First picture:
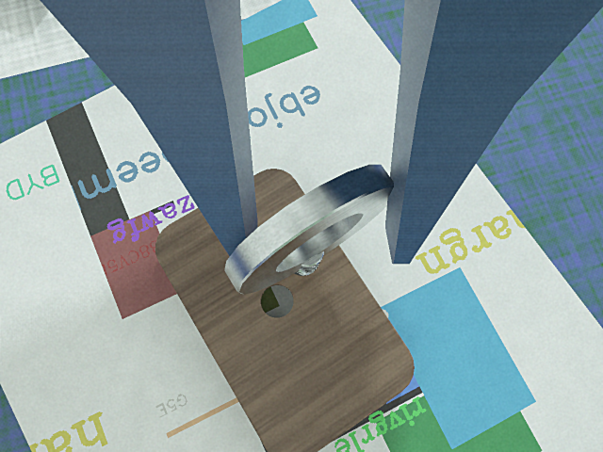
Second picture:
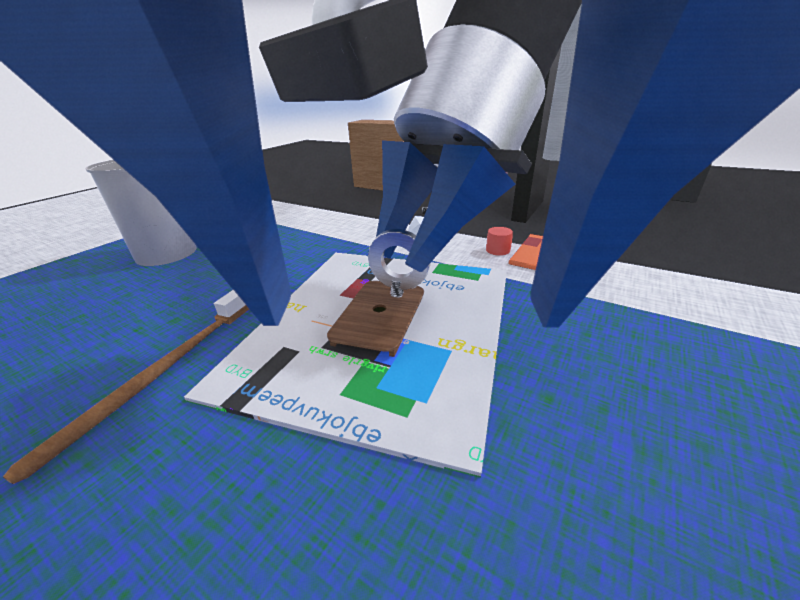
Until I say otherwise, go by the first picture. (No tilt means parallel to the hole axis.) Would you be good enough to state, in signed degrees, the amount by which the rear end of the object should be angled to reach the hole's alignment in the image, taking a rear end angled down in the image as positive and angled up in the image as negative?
+3.5°
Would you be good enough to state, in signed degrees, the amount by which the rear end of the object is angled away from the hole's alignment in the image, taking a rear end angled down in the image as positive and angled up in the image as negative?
-3.5°
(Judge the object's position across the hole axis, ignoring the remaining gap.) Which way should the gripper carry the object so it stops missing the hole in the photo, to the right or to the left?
It should carry it to the left.
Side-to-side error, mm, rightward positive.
6.3 mm
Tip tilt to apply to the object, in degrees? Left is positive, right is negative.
-4.2°
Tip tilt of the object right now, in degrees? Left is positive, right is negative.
+4.2°
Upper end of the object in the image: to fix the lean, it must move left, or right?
left
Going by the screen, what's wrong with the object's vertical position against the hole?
It's high
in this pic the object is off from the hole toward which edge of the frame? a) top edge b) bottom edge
a
